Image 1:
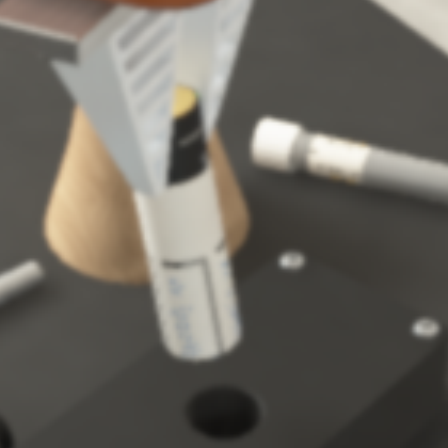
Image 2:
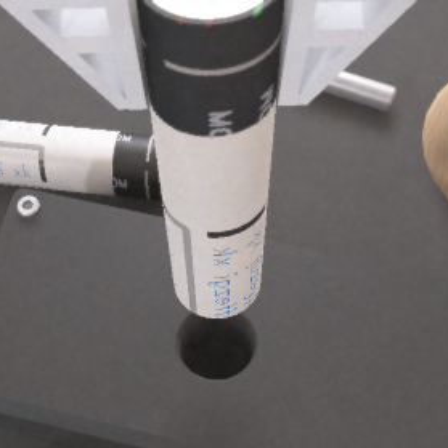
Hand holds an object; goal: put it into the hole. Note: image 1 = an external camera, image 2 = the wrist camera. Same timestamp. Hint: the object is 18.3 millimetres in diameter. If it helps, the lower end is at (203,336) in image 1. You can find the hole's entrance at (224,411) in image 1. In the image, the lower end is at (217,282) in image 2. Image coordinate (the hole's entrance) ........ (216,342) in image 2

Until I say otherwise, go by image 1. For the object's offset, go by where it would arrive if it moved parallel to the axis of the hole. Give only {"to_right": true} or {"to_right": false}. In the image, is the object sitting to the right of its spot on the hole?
{"to_right": false}

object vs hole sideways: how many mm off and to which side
5.0 mm, left

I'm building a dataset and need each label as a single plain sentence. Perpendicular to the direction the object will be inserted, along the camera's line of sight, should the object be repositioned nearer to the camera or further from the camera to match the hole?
It should be repositioned nearer to the camera.

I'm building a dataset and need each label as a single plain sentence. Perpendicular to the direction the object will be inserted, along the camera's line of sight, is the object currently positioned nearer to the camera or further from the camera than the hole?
It is positioned further from the camera.

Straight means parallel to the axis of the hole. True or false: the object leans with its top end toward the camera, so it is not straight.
False

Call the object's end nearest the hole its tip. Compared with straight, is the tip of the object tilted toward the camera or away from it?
The tip is tilted 3° toward the camera.

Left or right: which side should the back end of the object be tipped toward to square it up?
Right

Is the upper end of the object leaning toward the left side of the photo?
Yes

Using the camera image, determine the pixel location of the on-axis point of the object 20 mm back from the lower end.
(190,268)

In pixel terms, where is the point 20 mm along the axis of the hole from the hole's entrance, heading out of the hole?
(224,349)

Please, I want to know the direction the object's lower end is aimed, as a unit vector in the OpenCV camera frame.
[0.16, 0.87, 0.47]

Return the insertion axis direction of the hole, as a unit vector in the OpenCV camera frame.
[0.02, 0.85, 0.53]

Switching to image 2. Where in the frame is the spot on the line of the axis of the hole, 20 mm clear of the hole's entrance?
(216,310)

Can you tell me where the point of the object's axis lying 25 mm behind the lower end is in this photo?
(215,201)

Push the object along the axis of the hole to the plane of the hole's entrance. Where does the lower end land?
(217,320)

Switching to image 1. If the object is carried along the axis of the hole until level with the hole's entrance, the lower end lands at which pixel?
(204,404)

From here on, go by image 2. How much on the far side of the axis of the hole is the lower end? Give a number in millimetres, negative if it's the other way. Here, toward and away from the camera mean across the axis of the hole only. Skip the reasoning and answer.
5.8

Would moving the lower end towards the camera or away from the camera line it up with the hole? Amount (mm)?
5.8 mm towards
